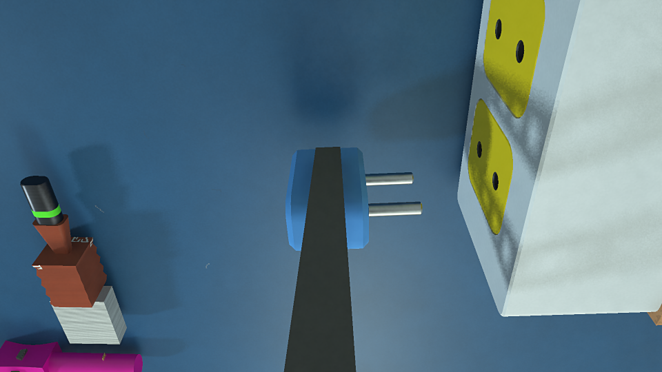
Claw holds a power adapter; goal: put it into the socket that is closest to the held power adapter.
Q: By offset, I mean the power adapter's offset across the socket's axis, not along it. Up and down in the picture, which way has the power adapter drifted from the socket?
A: Down
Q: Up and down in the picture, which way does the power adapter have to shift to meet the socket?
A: Up
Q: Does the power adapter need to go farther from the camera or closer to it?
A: Closer to the camera, by 5.6 mm.
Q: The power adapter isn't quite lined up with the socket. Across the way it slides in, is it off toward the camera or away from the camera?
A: away
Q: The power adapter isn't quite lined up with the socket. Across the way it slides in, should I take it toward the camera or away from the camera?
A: toward
